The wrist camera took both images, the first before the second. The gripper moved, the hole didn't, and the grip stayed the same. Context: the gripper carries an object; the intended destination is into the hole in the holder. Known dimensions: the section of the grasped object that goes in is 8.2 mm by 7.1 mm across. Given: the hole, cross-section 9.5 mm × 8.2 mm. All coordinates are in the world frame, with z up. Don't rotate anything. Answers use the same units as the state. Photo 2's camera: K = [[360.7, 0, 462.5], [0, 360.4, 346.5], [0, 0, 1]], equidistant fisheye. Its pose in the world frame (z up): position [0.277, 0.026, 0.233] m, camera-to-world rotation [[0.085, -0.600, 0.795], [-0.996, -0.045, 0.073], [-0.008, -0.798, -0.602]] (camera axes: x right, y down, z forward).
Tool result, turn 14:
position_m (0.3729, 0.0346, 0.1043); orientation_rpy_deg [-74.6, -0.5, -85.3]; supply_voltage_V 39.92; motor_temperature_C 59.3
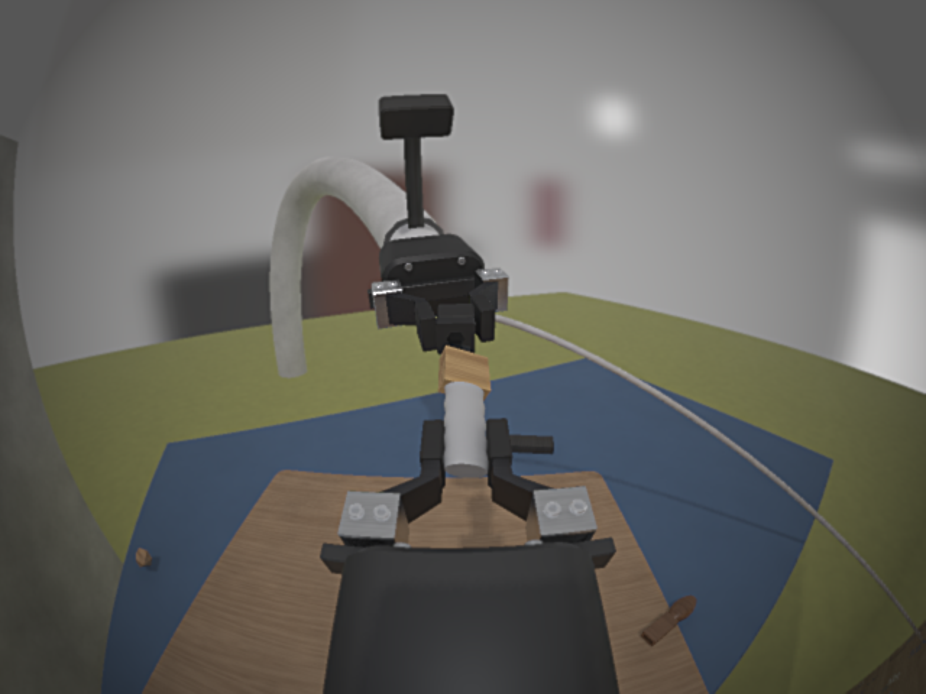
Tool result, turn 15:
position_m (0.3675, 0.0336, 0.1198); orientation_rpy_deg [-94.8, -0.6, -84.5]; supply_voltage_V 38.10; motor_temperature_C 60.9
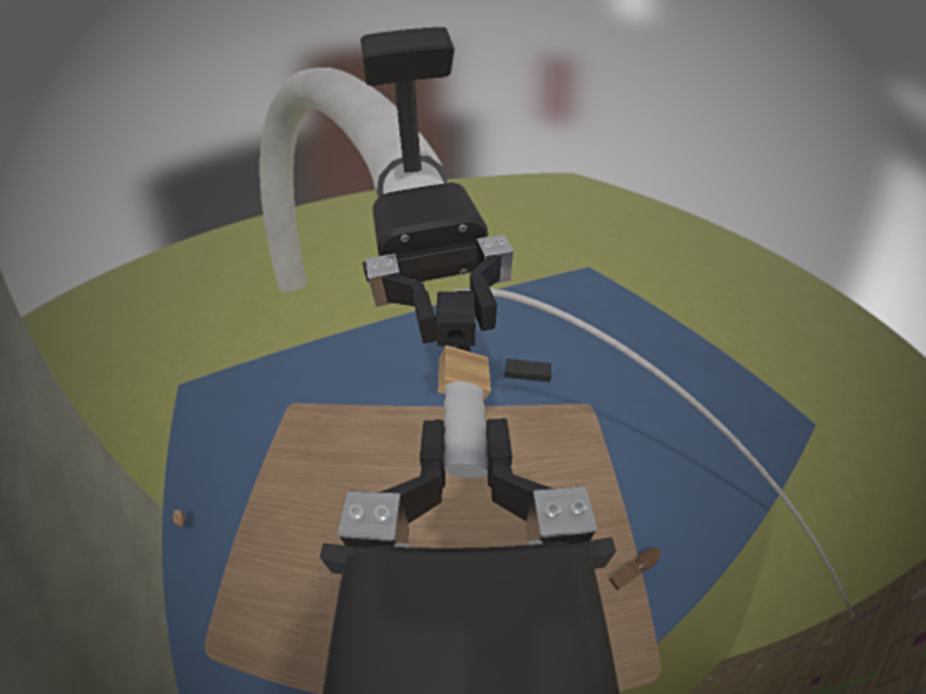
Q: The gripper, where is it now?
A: (0.3675, 0.0336, 0.1198)
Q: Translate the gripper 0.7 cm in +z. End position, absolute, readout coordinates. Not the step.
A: (0.3675, 0.0336, 0.1268)
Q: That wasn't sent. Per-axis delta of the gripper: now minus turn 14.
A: (-0.0054, -0.0010, 0.0155)
